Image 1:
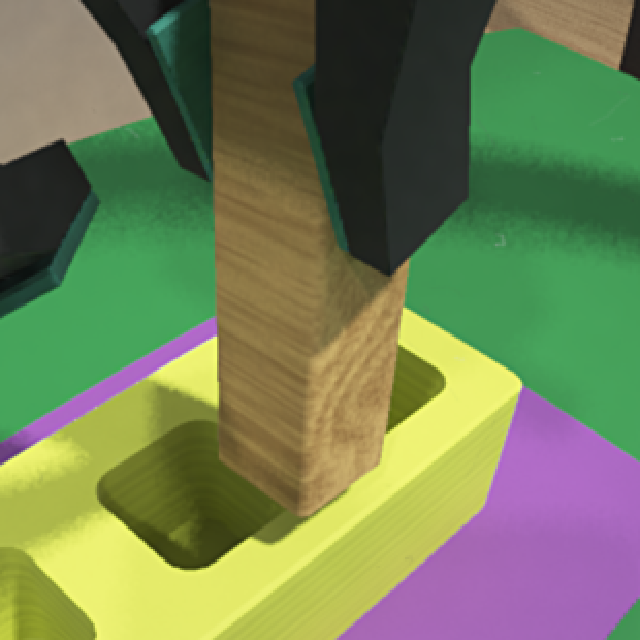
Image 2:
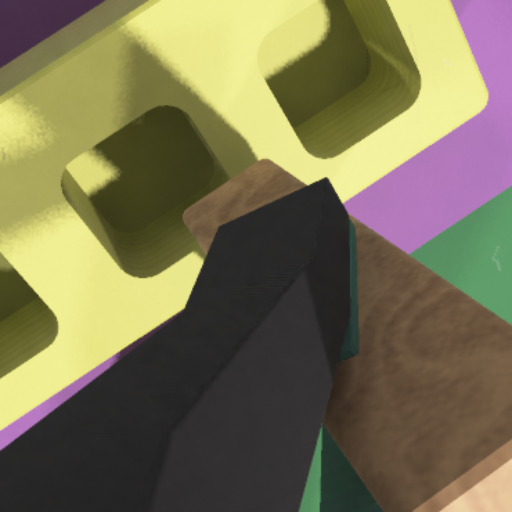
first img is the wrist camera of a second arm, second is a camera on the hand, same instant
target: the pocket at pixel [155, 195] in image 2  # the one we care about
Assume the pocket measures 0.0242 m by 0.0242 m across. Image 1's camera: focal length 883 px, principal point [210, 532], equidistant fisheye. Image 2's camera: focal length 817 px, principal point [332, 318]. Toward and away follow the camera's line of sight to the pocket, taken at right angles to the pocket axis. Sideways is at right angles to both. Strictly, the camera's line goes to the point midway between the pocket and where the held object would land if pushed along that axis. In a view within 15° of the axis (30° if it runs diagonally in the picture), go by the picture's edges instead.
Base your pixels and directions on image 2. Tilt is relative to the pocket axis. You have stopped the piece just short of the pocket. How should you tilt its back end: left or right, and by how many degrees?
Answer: Left, 2°
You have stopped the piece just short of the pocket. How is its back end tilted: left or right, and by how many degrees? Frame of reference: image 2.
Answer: Right, 2°
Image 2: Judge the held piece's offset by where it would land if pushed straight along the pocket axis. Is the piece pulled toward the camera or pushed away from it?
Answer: pushed
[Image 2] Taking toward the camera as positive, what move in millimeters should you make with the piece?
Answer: 10.4 mm
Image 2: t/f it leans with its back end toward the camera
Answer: true
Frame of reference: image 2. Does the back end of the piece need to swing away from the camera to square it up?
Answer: Yes
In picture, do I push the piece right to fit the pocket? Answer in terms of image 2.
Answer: No
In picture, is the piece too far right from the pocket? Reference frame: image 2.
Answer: Yes
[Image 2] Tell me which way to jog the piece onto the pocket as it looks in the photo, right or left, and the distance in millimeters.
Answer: Left, 11.0 millimeters
